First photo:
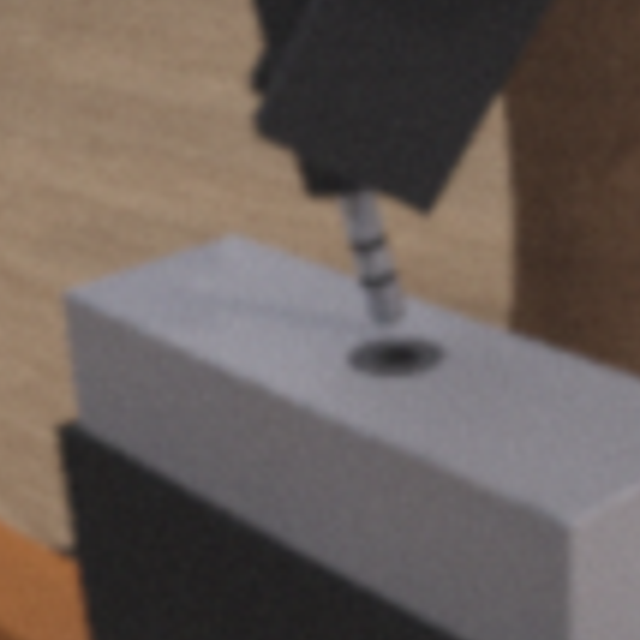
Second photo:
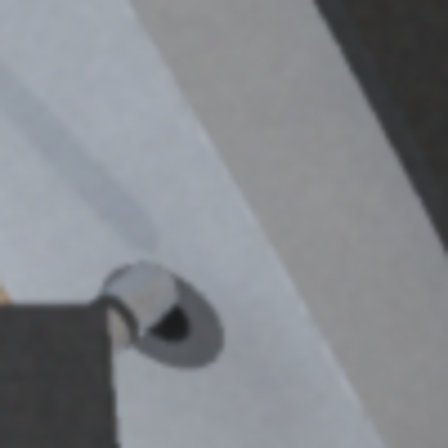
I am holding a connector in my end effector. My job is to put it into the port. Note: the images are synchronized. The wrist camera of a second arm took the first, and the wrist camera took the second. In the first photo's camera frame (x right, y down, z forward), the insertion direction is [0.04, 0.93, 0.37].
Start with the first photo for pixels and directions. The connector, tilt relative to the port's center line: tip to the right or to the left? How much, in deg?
11° right

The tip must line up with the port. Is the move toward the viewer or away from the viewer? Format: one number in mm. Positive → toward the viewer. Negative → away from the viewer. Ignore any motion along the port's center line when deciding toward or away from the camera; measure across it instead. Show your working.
The first photo: tip at (390, 321), port at (395, 356)
The second photo: tip at (159, 279), port at (162, 317)
Let g be the gap along the axis, d the offset away from the first photo's camera, and s the offset to the right in the first photo
s ≈ -0.4 mm
In the first photo it looks 3.2 mm out along the axis: 0.92 g + 0.4 d = 3.2
In the second photo it looks -1.8 mm out along the axis: 0.79 g - 0.6 d - 0.14 s = -1.8
Solving: g = 1.4 mm, d = 4.9 mm
Final answer: 4.9

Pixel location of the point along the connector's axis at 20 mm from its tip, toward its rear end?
(334, 117)

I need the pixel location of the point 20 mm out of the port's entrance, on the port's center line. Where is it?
(385, 140)

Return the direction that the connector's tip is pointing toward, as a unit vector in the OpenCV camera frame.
[0.24, 0.90, 0.36]

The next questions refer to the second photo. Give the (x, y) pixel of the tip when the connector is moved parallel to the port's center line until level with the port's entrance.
(169, 265)

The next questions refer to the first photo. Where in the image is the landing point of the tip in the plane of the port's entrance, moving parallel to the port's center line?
(390, 335)
